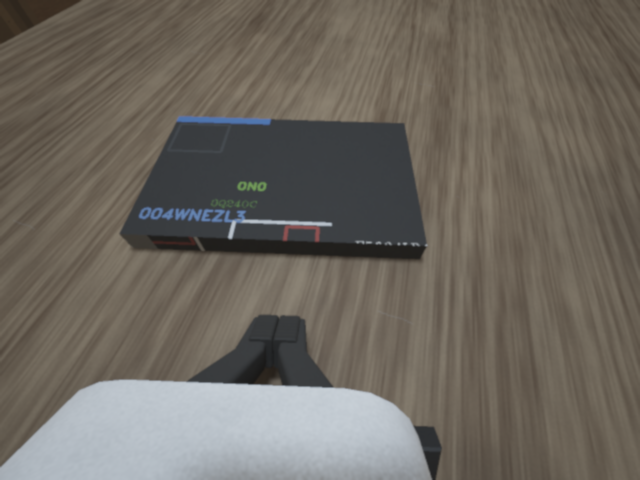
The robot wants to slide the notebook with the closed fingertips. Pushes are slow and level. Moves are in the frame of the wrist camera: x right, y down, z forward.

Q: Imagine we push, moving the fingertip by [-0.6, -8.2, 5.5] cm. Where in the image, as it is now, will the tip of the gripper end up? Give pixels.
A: [282, 161]

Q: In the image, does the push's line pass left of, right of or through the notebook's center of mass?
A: Through it

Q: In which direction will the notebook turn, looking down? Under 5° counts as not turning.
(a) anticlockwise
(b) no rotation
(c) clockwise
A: b
